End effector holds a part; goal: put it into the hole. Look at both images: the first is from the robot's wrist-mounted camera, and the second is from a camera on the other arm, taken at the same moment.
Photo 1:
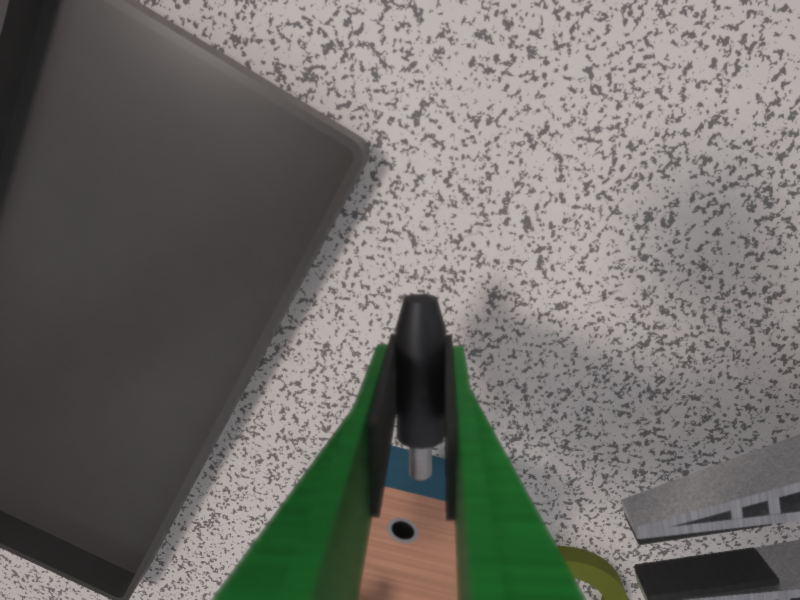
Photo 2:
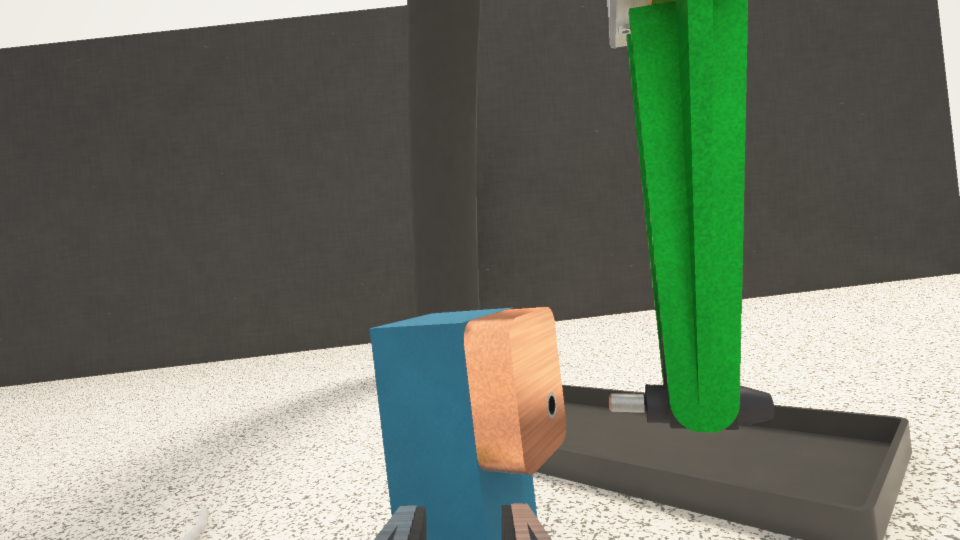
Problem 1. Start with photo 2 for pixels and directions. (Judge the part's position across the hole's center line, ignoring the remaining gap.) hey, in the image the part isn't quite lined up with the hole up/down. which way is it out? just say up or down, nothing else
up

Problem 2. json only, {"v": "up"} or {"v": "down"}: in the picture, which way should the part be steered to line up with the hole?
{"v": "down"}

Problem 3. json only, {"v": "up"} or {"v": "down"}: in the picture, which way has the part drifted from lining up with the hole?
{"v": "up"}

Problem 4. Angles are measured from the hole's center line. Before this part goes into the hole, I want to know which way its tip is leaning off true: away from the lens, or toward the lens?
Toward the lens

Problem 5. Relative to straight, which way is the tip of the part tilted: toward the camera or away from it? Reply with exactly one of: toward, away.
toward
